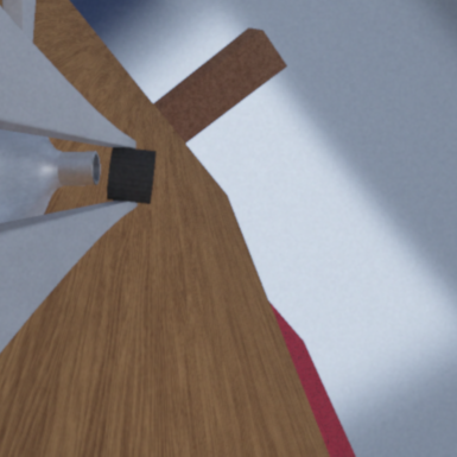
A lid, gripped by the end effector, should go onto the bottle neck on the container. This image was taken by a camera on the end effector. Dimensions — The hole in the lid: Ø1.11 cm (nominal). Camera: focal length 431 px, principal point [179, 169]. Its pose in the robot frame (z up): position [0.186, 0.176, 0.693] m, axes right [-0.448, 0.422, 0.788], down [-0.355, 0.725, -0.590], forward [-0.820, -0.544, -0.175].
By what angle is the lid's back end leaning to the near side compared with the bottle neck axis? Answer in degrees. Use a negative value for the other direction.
-7.2

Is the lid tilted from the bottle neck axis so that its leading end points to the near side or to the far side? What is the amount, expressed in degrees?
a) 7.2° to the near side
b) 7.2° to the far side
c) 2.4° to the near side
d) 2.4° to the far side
a

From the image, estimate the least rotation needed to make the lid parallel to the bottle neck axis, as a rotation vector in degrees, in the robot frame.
[4, 9, -3]

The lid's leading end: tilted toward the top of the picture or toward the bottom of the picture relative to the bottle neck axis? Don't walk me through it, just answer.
Up

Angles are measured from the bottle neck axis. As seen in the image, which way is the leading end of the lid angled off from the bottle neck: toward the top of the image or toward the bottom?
top

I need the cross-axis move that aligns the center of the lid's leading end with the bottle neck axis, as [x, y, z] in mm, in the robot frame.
[1.0, -0.8, 0.9]

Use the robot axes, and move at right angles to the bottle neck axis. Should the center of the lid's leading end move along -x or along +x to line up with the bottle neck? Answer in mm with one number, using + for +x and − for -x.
1

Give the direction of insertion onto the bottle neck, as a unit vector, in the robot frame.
[0.40, -0.43, -0.80]

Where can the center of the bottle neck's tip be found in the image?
[96, 168]

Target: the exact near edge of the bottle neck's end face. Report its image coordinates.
[92, 168]

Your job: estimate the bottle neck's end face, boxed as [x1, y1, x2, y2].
[92, 151, 100, 185]

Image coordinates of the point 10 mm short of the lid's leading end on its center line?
[143, 176]

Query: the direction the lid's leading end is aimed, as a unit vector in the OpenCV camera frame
[-0.99, -0.11, -0.08]

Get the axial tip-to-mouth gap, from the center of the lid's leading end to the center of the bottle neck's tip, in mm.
4

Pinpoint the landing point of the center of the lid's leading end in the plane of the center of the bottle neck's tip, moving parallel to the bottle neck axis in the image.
[97, 173]
